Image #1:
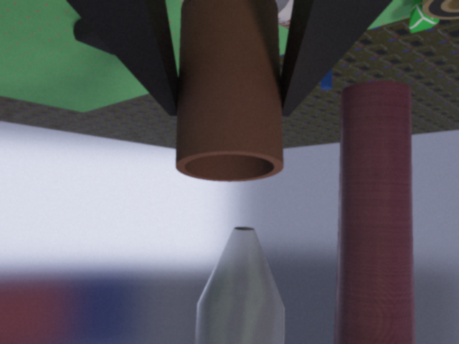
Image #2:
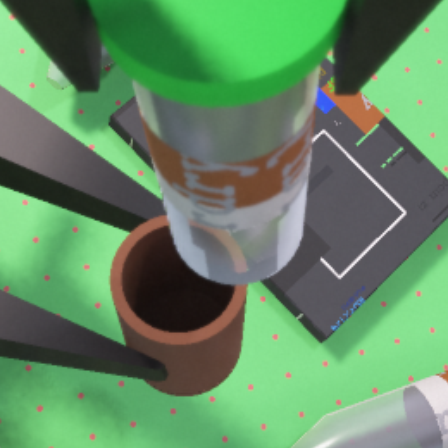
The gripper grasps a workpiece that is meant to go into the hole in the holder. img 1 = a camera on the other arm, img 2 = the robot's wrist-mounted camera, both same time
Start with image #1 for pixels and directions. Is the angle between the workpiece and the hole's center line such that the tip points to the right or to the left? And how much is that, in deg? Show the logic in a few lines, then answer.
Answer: Tip at (244, 228)
30 mm back along its center line: (240, 323)
If it were straight, that would be at (244, 323)
The difference has a component of 4.9 px to the left
At about 3.19 px/mm, that's 4.9 / 3.19 = 1.5 mm
Its rear end leans asin(1.5 / 30) = 3° that way, so its tip points to the right
Answer: 3° right

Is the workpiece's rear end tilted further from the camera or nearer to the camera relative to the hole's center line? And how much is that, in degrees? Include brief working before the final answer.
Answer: If it were straight, the workpiece would be seen about 82° from end-on
It's seen about 80° from end-on
Its rear end leans 82 - 80 = 2° nearer to the camera, so its tip points further from the camera
Answer: 2° nearer

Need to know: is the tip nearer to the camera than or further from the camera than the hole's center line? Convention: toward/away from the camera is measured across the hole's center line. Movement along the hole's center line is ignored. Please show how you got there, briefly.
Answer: Image #1: tip at (244, 228), hole at (229, 168)
Image #2: tip at (239, 258), hole at (178, 277)
Let g be the gap along the axis, d the offset away from image #1's camera, and s the offset to the right in image #1
s ≈ 4.6 mm
In image #1 it looks 20.1 mm out along the axis: 0.96 g + 0.28 d - 0.01 s = 20.1
In image #2 it looks 14.3 mm across the axis (right is positive): 0.87 d + 0.49 s = 14.3
Solving: g = 16.9 mm, d = 13.8 mm
Answer: Further
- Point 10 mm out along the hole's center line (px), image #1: (229, 199)
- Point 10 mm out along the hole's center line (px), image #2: (177, 263)
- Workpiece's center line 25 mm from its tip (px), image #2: (237, 220)
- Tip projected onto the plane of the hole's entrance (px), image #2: (238, 282)
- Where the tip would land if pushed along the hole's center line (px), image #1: (243, 179)

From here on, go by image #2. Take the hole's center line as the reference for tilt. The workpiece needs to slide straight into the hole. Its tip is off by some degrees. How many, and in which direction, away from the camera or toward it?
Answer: 2 degrees, away from the camera.

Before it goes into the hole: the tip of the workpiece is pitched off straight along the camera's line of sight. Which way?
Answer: Away from the lens
